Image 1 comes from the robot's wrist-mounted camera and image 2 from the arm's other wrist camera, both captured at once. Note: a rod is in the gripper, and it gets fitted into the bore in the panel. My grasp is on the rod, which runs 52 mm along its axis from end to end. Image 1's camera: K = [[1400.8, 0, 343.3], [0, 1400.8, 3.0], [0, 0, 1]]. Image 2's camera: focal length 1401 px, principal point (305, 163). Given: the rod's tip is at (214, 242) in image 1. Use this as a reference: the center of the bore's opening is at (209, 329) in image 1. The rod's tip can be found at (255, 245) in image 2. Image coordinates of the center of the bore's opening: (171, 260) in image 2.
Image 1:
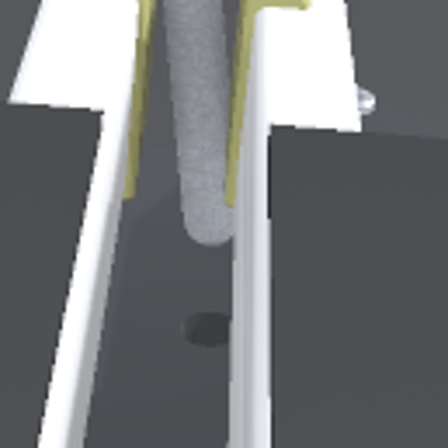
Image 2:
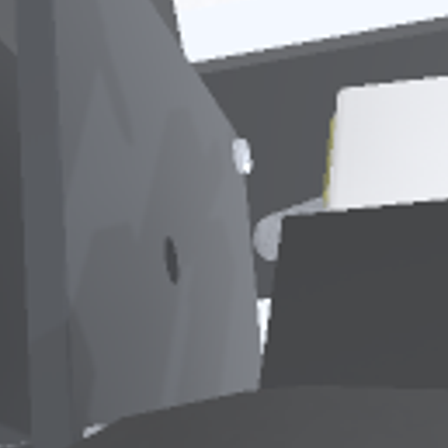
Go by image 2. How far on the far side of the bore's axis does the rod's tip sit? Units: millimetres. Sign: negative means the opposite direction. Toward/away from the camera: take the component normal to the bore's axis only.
0.1
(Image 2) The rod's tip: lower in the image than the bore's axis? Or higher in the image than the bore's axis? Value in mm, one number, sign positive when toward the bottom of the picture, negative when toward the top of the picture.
-0.1
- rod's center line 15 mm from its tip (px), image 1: (203, 124)
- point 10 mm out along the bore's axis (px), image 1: (213, 259)
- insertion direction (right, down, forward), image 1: [-0.08, 0.92, 0.38]
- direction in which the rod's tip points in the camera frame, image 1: [0.06, 0.96, 0.26]
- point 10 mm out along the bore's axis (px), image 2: (239, 249)
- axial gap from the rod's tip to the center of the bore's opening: 12.3 mm
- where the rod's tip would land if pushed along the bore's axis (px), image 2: (171, 259)
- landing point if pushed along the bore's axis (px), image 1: (209, 328)
